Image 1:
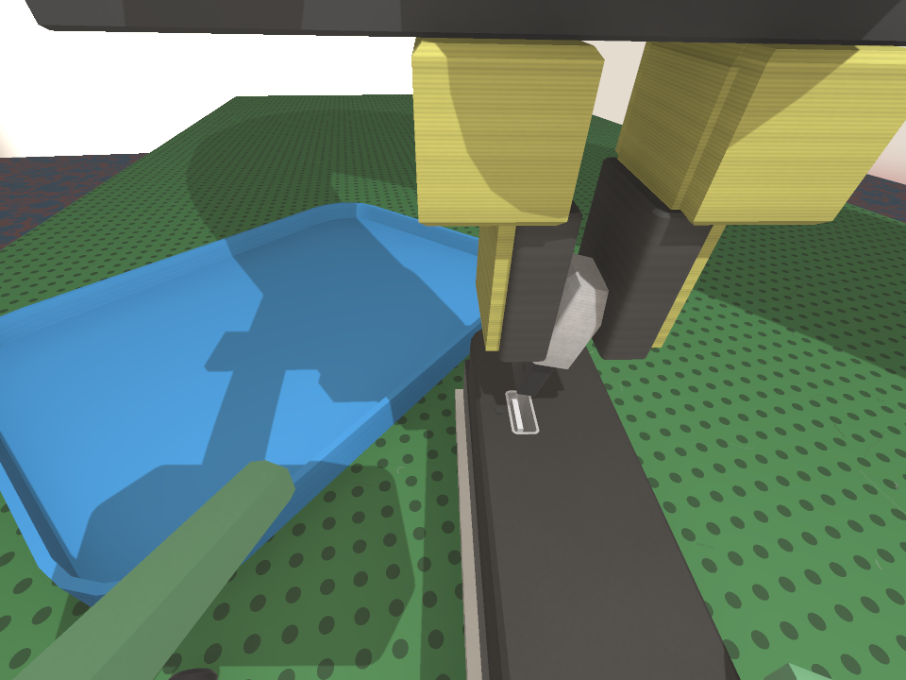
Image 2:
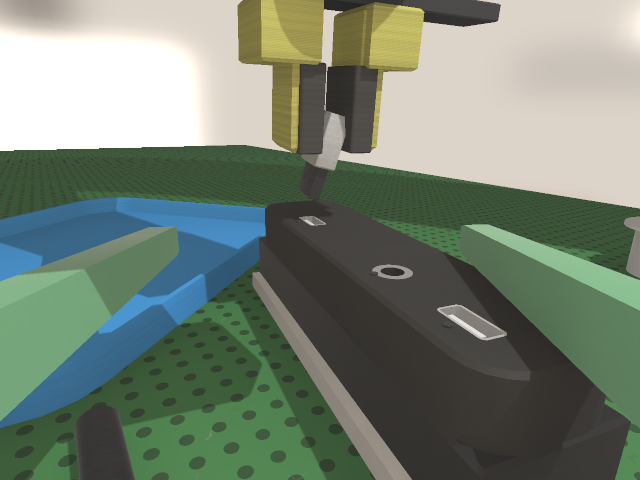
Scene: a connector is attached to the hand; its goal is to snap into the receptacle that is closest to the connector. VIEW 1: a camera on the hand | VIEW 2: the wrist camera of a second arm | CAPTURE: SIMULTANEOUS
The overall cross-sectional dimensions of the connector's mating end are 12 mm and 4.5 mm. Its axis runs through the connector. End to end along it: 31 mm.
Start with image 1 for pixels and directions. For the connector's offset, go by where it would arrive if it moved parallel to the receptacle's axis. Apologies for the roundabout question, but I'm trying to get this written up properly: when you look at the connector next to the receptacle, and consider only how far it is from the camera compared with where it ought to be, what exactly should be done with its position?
Move it closer to the camera
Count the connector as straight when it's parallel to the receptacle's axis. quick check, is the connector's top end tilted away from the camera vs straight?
no
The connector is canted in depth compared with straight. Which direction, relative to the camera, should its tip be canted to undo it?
Toward the camera
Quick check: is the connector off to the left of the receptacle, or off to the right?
It's off to the left.
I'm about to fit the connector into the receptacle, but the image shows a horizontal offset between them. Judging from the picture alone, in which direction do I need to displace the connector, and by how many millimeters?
Right, 1.5 mm.
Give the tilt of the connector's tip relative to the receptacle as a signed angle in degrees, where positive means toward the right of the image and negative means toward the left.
-16°
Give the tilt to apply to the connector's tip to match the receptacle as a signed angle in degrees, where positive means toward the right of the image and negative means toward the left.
+16°
